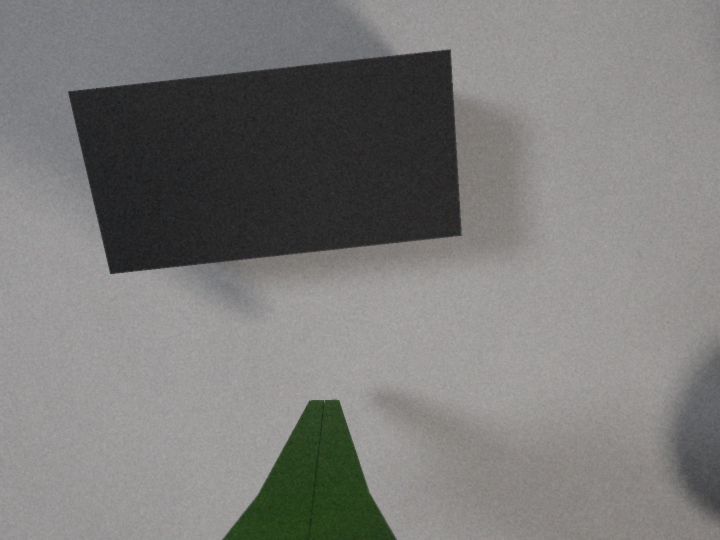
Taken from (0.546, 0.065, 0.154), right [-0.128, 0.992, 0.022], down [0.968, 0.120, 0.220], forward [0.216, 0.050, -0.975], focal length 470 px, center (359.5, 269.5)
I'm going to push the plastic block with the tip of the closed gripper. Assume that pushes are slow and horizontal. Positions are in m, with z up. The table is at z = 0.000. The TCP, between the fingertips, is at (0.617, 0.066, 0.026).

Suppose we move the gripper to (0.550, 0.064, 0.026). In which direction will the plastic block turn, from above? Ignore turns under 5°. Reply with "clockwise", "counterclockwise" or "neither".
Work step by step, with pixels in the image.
The push goes from (324, 406) to (344, 180).
In the image, it goes mostly up.
The center of mass is at (285, 166).
The push's line passes right of the center of mass.
Pushing up, right of the center of mass, turns it counterclockwise.
Answer: counterclockwise
